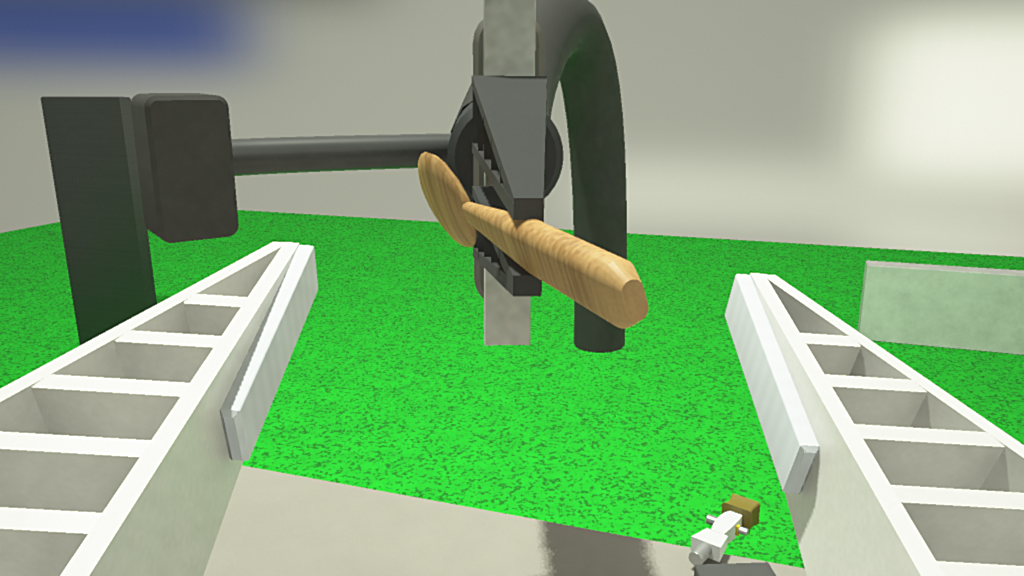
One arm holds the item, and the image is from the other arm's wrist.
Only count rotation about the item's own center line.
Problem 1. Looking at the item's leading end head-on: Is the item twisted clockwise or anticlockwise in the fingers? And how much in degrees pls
anticlockwise, 19.4 degrees
